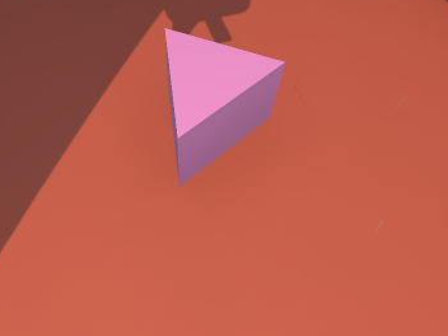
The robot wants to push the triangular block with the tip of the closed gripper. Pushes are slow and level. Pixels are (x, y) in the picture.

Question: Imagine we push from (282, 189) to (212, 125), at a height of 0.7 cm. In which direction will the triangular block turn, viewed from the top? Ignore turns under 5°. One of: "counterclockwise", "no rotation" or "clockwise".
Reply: no rotation
